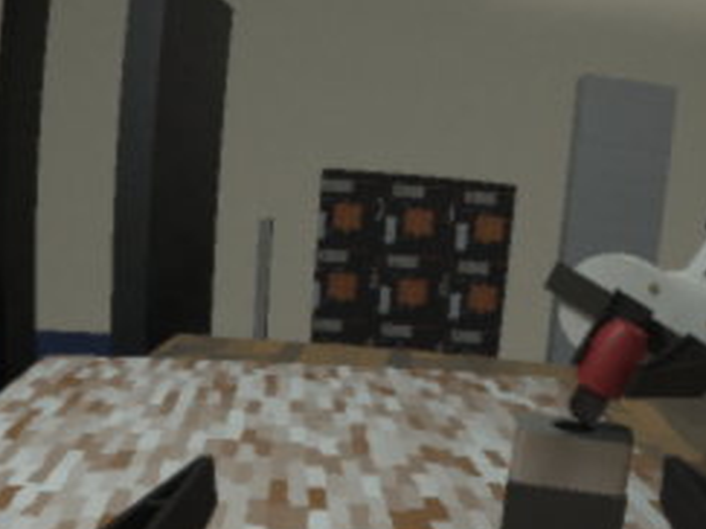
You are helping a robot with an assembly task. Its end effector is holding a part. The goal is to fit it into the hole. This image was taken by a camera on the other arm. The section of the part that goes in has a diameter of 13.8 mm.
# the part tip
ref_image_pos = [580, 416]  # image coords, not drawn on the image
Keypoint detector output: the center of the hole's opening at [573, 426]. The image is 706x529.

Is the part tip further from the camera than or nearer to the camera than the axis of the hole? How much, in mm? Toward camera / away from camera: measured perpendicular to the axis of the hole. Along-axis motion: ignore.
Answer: Hard to tell from this view: probably between 6.0 mm nearer and 12.0 mm further. I'd look again from closer, or from another side.

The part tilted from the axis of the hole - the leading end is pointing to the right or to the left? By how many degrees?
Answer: Left, 21°
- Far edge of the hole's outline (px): [574, 422]
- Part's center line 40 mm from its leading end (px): [631, 328]
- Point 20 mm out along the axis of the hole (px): [581, 376]
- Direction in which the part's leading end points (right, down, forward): [-0.42, 0.80, 0.42]
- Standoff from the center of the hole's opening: 3.5 mm
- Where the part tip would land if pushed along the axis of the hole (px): [579, 425]
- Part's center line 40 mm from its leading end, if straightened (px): [594, 314]
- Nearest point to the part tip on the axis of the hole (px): [575, 418]
